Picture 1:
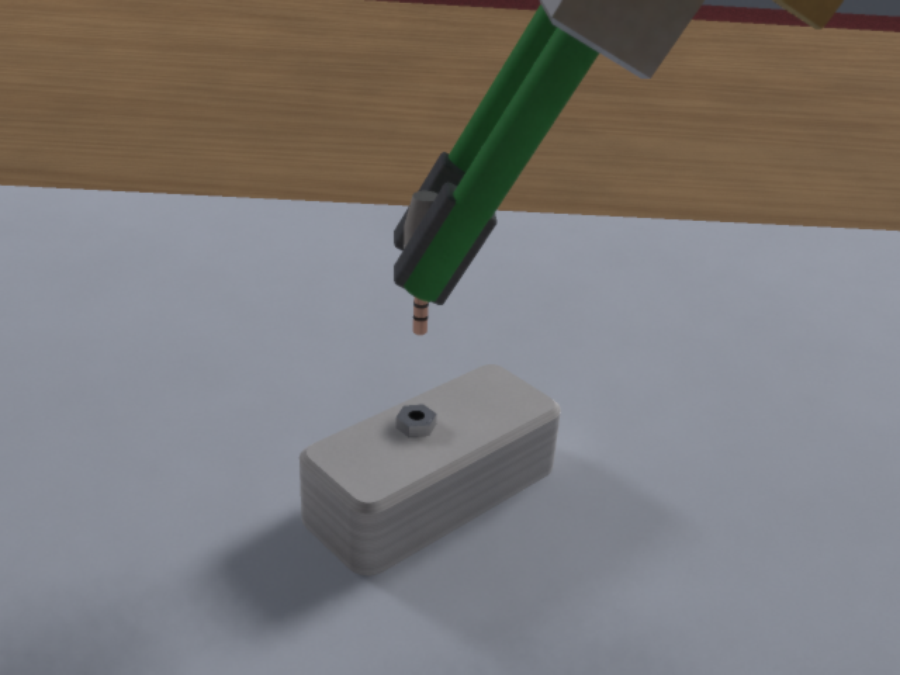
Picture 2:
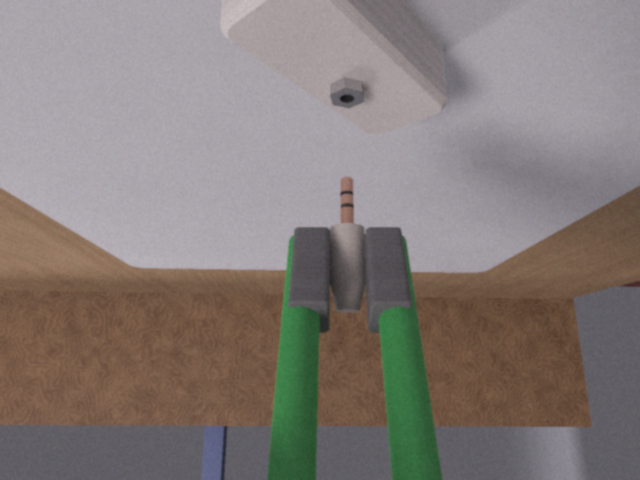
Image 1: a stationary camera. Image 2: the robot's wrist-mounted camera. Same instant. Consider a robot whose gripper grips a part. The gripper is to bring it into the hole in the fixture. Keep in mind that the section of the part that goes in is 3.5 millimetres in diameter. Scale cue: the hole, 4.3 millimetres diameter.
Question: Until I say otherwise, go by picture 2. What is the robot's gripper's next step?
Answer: It's lined up and straight, so guide it straight in.
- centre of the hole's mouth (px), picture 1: (416, 415)
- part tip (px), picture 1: (419, 332)
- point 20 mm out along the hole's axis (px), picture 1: (419, 348)
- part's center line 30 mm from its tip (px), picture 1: (425, 217)
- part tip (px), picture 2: (346, 178)
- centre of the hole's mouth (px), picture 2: (347, 98)
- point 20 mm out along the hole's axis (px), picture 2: (347, 163)
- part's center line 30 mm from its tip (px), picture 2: (347, 290)
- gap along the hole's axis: 24.2 mm
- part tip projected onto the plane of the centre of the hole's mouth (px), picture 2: (346, 98)
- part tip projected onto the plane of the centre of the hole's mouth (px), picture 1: (416, 414)
